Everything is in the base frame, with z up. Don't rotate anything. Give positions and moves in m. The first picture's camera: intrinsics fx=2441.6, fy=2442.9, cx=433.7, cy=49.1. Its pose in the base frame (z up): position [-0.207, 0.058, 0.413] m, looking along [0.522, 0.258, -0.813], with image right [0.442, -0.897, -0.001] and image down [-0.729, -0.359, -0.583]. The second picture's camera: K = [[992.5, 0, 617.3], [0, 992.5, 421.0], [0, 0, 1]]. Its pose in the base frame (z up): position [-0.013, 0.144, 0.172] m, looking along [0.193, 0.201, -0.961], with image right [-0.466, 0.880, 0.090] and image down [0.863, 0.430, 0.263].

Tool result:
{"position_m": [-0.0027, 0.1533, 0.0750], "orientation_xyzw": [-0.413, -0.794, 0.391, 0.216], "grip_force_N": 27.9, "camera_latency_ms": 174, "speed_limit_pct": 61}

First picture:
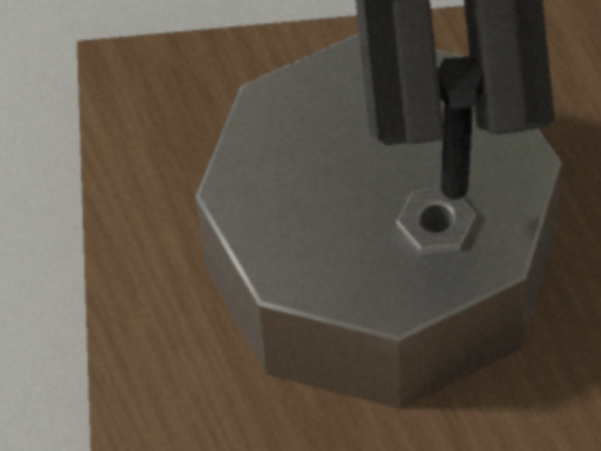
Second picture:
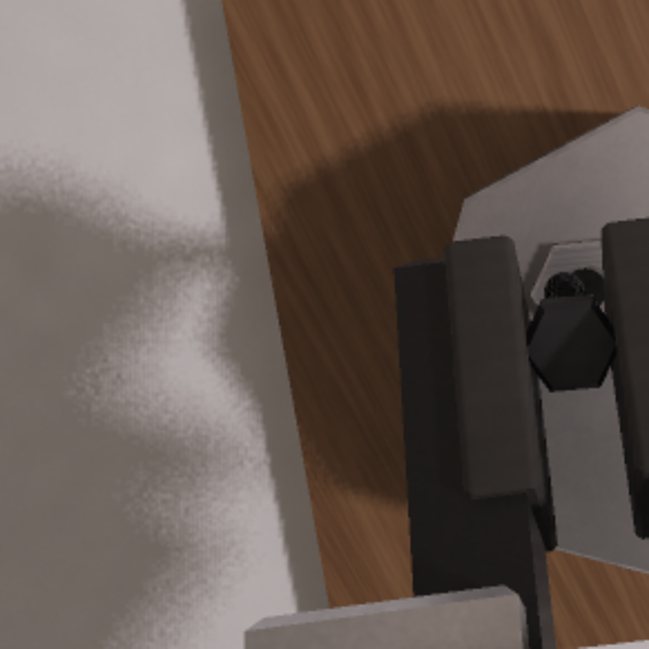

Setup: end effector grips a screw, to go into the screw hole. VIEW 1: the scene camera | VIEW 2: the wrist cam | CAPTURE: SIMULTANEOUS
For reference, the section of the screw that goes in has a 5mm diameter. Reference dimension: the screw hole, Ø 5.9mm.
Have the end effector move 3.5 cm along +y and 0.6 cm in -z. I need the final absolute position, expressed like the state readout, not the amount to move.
[-0.0027, 0.1883, 0.0690]
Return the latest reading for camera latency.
174 ms
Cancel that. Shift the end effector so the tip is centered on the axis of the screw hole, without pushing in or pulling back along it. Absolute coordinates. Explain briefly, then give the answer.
Now at [-0.0027, 0.1533, 0.0750]
Move by [-0.0002, 0.0035, 0.0000]
x: -0.0027 - 0.0002 = -0.0029
y: 0.1533 + 0.0035 = 0.1568
z: 0.0750 + 0.0000 = 0.0750
Answer: [-0.0029, 0.1568, 0.0750]
